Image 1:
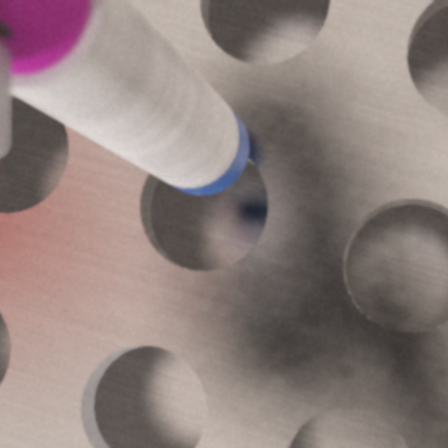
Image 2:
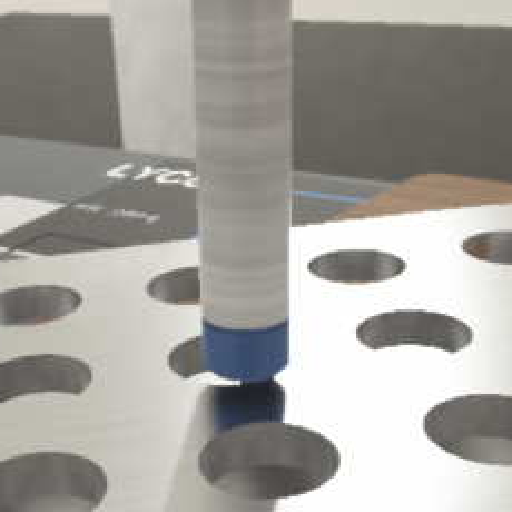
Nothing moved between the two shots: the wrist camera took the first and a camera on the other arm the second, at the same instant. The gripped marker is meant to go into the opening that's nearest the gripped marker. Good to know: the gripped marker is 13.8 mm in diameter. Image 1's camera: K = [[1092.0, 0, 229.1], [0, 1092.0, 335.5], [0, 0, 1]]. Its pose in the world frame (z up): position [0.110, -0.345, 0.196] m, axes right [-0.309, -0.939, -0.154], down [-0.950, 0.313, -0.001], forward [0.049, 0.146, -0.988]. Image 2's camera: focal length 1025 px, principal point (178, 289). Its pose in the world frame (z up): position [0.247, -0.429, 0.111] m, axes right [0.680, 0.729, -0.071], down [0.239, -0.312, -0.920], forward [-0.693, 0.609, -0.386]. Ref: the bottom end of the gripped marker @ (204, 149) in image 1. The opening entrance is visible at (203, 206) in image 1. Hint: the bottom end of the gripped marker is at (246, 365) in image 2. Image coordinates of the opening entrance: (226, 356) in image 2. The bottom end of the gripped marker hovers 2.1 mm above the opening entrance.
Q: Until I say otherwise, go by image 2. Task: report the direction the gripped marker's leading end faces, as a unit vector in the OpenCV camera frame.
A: [0.04, 0.93, 0.37]
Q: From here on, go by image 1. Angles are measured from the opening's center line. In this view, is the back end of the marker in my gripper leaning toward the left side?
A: Yes
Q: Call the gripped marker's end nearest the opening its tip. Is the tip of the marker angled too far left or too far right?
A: Too far right
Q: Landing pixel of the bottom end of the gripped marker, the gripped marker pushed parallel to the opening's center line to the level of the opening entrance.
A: (206, 151)
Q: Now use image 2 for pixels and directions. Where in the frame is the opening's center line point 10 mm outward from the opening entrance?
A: (223, 301)
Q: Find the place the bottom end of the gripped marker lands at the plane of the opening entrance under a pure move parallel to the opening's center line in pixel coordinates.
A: (247, 376)
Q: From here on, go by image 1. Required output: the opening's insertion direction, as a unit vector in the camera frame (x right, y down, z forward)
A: [0.15, 0.00, 0.99]
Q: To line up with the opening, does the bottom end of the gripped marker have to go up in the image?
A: No
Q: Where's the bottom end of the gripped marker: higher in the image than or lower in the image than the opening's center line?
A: Higher
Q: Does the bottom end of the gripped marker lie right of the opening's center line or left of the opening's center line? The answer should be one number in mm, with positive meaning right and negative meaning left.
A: 0.5
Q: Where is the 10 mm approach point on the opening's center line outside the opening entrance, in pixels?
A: (190, 197)
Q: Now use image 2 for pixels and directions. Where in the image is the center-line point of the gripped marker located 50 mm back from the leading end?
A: (241, 42)
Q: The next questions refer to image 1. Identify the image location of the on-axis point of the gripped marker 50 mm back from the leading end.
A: (101, 67)
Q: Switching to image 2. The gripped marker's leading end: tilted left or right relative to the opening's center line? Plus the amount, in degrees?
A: Left, 2°
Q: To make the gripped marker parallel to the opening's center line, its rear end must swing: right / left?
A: Left
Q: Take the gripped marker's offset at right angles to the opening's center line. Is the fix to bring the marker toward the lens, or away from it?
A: Away from the lens, 7.5 mm.
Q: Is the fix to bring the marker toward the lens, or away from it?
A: Away from the lens, 7.5 mm.
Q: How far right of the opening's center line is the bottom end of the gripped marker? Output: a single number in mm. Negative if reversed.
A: 3.1
